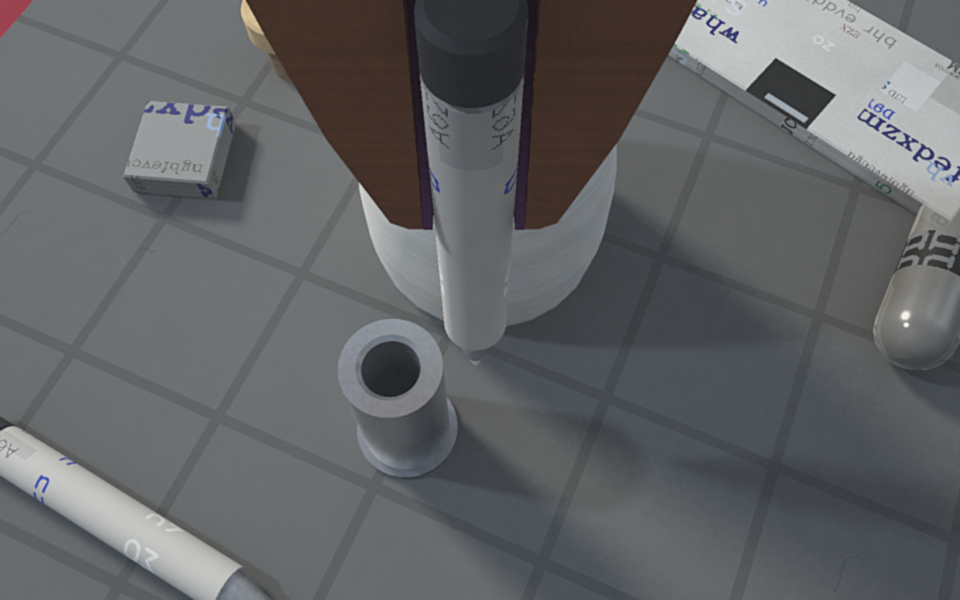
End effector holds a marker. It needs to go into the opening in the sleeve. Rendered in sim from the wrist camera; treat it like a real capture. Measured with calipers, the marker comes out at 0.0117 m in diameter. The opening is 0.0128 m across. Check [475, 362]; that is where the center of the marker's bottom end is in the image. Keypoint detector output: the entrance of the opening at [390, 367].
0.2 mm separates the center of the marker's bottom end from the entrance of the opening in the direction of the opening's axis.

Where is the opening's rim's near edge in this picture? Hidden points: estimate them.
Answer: [393, 395]
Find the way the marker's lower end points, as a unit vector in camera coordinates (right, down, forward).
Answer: [0.00, 0.42, 0.91]
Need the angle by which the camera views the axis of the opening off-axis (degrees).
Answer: 21 deg
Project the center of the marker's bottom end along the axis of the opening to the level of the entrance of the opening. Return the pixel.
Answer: [475, 362]
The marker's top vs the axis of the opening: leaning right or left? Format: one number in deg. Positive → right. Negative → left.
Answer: 0
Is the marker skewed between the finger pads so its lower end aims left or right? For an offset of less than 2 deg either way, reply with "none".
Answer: none
